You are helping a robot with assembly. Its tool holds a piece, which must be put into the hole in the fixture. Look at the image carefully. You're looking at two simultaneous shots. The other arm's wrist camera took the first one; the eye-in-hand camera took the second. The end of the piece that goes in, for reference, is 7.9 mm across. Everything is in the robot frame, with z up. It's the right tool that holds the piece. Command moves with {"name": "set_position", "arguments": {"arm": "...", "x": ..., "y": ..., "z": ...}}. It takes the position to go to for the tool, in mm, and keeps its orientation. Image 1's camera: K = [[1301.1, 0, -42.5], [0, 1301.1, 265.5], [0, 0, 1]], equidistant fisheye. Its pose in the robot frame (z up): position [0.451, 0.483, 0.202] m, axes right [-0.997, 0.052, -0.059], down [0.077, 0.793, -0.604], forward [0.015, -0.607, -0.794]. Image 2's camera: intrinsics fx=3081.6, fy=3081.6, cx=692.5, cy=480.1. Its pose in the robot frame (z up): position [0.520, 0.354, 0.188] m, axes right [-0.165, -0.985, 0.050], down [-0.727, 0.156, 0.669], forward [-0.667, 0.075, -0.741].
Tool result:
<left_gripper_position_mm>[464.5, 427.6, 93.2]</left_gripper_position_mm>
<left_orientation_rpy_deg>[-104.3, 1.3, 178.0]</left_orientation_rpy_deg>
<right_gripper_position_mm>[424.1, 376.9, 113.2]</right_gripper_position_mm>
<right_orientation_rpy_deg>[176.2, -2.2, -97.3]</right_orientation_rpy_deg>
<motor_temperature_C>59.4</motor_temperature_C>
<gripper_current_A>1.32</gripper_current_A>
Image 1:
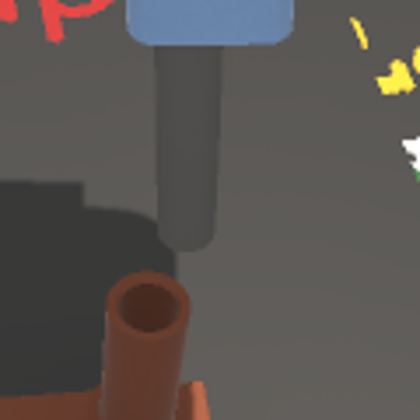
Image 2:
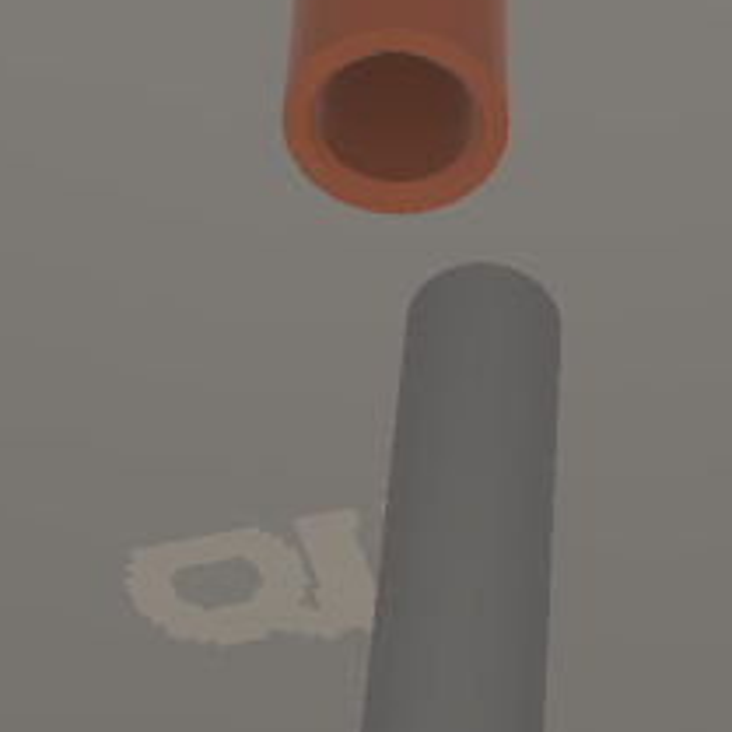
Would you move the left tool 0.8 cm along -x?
{"name": "set_position", "arguments": {"arm": "left", "x": 456.5, "y": 427.6, "z": 93.2}}
